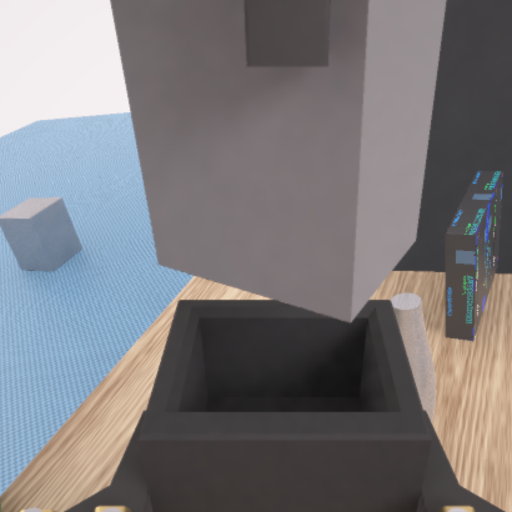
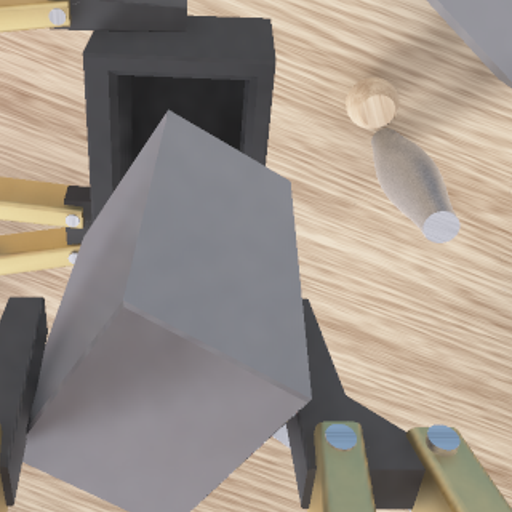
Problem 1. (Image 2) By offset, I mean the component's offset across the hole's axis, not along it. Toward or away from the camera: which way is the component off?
Away from the camera
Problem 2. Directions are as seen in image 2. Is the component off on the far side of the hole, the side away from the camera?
Yes
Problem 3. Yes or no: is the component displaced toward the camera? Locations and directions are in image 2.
No
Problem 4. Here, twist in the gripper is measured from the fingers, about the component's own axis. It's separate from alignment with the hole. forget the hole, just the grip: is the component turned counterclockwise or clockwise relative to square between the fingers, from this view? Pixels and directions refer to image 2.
clockwise
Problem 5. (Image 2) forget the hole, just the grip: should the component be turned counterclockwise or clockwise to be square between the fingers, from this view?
counterclockwise
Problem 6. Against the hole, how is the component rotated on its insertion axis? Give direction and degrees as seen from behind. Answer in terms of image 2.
Clockwise 29.9°
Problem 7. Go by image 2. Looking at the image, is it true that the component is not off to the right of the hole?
No
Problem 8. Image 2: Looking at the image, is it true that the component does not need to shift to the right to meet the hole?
Yes
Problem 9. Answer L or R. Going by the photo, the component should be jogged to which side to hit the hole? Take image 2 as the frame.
L
